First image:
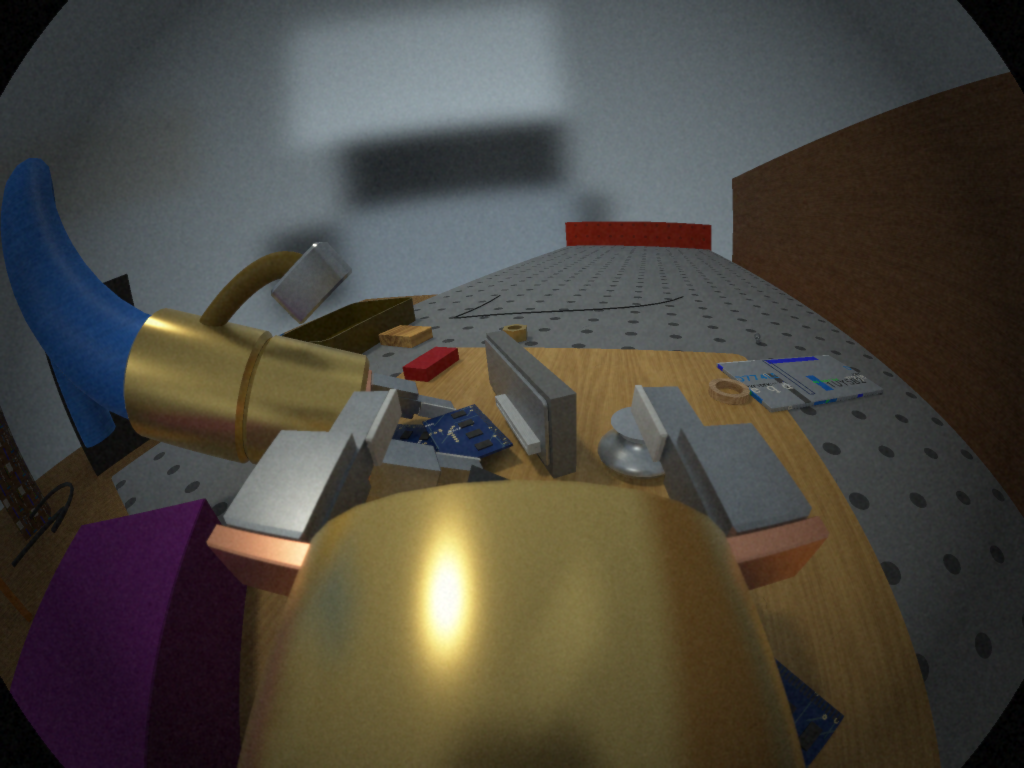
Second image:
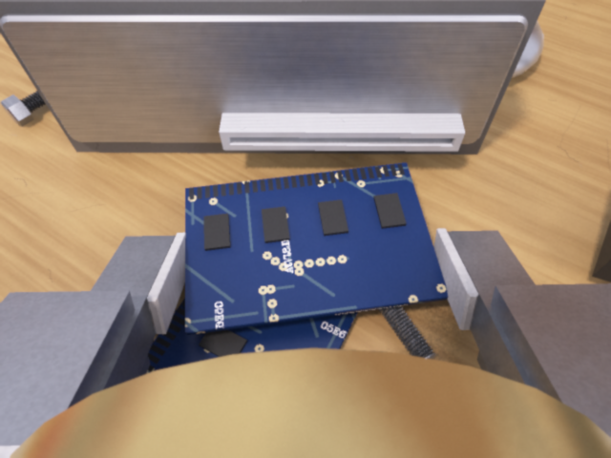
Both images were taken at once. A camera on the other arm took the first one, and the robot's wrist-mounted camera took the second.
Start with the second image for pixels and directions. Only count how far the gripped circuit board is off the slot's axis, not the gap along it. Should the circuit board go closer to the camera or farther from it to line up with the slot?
Closer

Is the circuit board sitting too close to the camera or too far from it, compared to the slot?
Too far

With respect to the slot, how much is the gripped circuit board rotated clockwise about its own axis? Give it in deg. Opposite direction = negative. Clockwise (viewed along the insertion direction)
0

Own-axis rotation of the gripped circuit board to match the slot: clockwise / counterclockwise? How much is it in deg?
0°

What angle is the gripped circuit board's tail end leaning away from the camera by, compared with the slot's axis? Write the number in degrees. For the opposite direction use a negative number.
2

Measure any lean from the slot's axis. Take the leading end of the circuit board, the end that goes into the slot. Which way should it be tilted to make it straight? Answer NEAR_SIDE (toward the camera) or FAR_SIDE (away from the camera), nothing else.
FAR_SIDE

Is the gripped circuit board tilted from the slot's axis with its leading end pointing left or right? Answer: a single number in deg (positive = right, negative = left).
-9

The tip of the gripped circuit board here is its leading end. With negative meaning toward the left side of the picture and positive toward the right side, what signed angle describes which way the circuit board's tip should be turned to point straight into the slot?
+9°
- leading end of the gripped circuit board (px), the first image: (492,422)
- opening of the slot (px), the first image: (509,422)
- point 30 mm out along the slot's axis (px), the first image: (460,434)
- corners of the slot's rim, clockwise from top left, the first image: (496,400), (526,446), (526,449), (496,403)
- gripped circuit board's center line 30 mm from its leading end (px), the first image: (447,438)
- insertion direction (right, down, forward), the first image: [0.95, -0.20, 0.25]
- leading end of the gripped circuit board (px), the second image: (297,176)
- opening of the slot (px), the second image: (340,141)
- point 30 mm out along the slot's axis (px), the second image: (343,239)
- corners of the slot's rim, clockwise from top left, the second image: (230,138), (452,139), (450,145), (231,144)
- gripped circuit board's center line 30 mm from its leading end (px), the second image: (314,281)
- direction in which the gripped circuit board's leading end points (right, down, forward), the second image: [-0.14, -0.85, 0.51]
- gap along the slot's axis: 8 mm
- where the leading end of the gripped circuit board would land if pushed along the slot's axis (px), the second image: (298,152)
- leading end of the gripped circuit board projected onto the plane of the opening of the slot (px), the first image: (505,419)

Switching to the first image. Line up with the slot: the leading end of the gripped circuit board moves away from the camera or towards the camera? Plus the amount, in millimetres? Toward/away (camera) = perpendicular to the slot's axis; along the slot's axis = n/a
towards, 12 mm

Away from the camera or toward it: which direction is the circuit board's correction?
Toward the camera.
